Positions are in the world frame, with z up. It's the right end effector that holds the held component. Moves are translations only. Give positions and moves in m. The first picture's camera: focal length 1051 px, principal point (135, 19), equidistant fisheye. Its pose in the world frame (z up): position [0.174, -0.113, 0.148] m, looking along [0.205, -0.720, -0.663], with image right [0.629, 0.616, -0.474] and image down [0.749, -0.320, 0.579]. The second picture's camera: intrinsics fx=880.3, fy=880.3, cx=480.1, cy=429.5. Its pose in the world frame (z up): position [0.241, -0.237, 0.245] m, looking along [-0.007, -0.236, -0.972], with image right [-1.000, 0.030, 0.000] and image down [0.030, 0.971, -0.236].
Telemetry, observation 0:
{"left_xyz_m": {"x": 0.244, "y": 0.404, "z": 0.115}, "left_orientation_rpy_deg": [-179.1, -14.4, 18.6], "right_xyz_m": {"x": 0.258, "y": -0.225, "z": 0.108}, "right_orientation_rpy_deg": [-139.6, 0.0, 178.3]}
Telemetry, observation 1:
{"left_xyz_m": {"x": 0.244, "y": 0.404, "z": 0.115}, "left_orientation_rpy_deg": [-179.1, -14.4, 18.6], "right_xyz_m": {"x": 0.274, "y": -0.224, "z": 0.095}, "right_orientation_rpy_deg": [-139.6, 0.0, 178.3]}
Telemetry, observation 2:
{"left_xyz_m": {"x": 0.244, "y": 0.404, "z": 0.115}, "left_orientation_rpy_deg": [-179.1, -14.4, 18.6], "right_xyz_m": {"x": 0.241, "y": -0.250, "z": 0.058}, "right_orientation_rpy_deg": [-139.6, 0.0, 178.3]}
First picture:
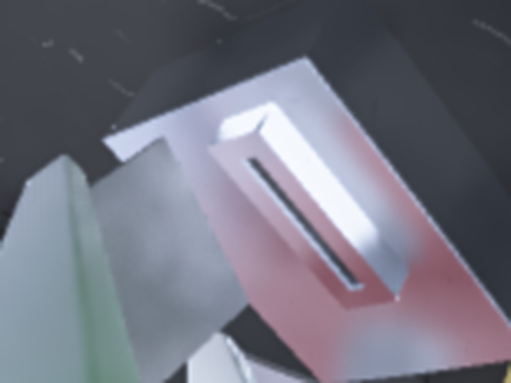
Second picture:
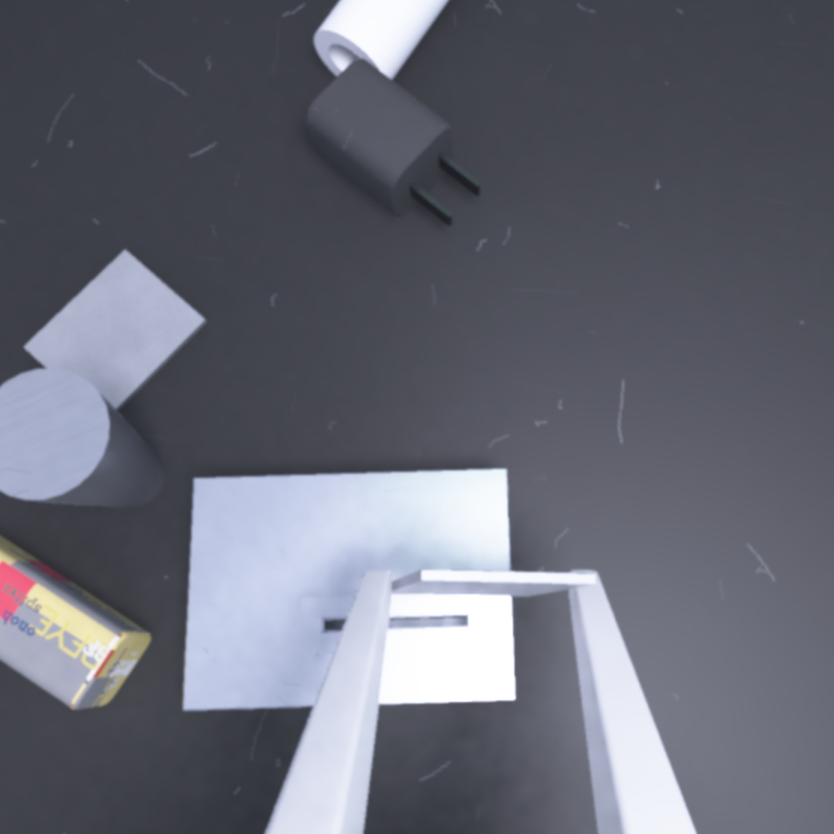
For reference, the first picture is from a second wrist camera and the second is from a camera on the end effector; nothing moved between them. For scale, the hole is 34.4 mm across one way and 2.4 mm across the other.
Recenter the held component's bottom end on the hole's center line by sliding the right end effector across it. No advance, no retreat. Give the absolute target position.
{"x": 0.256, "y": -0.244, "z": 0.058}

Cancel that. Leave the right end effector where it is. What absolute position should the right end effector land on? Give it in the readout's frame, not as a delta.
{"x": 0.241, "y": -0.250, "z": 0.058}

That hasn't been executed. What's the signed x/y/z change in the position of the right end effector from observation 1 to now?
{"x": -0.033, "y": -0.026, "z": -0.037}
